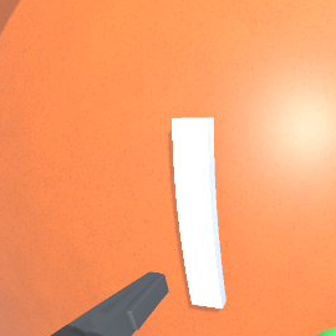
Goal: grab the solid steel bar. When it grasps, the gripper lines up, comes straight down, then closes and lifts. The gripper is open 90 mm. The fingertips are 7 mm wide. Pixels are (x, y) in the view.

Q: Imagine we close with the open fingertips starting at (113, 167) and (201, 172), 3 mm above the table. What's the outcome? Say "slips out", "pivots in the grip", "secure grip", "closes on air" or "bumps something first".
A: bumps something first
